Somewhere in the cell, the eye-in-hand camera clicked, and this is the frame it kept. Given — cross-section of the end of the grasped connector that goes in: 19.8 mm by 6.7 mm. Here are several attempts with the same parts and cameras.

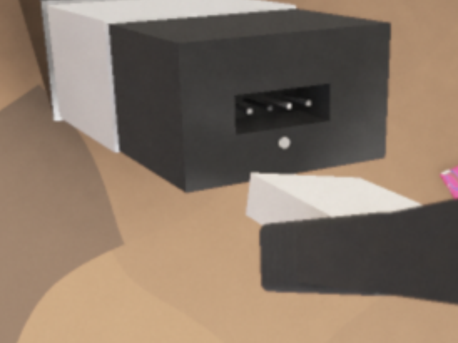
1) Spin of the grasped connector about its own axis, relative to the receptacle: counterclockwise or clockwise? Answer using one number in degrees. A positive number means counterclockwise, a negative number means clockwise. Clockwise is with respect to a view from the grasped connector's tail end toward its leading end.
-10
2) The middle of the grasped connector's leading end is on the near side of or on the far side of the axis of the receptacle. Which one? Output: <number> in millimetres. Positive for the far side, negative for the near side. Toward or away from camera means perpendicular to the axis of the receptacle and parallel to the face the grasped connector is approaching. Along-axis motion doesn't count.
-3.7
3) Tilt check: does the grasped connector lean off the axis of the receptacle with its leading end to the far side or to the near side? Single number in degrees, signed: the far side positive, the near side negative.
+5

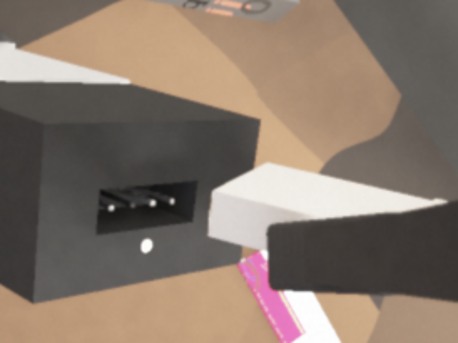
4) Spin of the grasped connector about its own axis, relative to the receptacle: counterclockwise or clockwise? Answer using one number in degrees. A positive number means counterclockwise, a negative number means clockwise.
+4
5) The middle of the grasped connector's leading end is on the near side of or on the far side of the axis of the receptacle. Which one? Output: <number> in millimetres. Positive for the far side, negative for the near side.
+2.6
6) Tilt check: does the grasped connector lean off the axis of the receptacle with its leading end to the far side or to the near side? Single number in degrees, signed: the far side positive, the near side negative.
-19
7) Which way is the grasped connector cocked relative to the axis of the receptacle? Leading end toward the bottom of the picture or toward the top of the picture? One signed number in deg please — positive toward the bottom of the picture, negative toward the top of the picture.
+6
